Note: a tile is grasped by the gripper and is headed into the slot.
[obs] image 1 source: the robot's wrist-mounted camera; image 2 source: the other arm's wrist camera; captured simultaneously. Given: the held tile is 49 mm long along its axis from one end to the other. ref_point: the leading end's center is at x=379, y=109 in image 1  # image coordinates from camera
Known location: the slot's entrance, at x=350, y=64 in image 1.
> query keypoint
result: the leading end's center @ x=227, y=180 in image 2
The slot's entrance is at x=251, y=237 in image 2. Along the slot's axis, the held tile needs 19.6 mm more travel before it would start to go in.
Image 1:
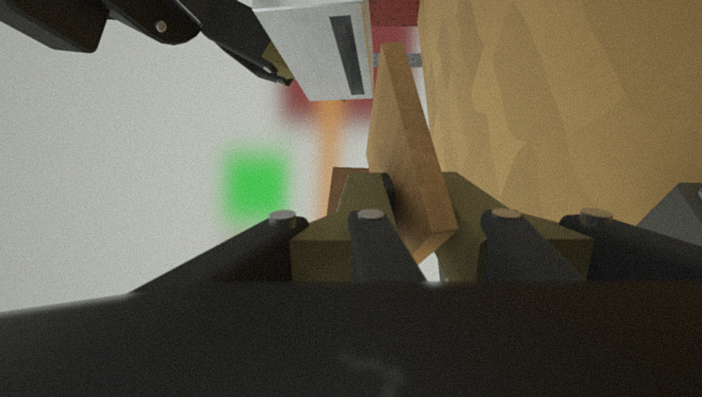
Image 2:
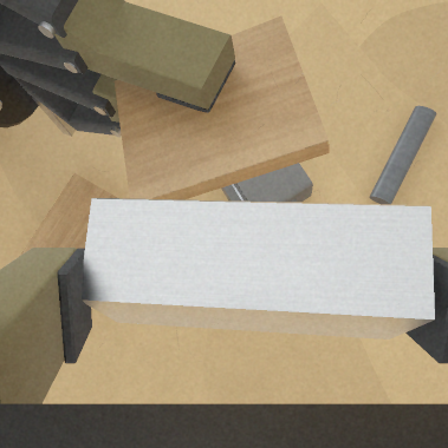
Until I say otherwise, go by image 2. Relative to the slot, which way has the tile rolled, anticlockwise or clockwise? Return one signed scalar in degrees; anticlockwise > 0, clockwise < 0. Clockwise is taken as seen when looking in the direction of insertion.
-10
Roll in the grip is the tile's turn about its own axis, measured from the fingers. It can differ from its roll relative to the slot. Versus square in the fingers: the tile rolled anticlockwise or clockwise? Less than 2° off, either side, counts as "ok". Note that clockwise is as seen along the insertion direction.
Clockwise
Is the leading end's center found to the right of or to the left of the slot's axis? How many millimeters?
Left, 7.0 mm
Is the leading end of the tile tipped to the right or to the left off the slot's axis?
Right
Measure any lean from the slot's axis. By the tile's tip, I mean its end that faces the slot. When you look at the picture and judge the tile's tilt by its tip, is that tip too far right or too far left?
The tip is too far right.
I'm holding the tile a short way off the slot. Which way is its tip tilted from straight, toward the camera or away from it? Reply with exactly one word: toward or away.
toward
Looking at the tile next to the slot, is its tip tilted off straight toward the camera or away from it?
Its tip is tilted off toward the camera.
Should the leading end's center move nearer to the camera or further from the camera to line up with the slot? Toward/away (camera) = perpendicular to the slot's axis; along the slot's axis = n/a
Nearer
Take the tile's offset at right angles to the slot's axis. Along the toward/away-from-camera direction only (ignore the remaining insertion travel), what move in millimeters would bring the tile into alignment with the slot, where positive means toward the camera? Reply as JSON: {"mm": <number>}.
{"mm": 10.4}
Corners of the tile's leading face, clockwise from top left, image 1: x=381, y=42, x=402, y=40, x=378, y=151, x=365, y=153
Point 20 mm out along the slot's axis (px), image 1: x=351, y=119
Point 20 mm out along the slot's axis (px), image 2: x=255, y=161
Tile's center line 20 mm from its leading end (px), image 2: x=214, y=125
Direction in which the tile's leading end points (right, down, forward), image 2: [0.15, 0.89, -0.44]
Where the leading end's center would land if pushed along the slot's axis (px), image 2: x=223, y=249
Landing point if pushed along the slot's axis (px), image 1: x=379, y=51
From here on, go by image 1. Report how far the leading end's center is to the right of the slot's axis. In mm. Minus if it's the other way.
9.5
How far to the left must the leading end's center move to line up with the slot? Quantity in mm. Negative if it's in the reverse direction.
9.5
